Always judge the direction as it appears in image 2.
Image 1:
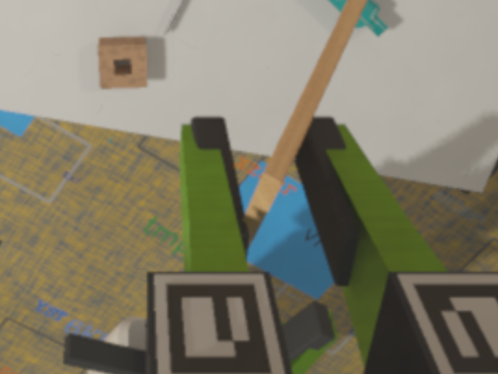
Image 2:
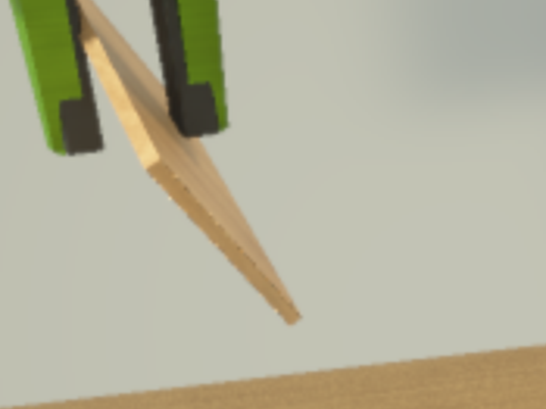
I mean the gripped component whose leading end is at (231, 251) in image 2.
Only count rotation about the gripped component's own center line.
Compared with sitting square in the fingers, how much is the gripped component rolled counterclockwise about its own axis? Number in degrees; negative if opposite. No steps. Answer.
31
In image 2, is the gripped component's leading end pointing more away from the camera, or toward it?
Toward
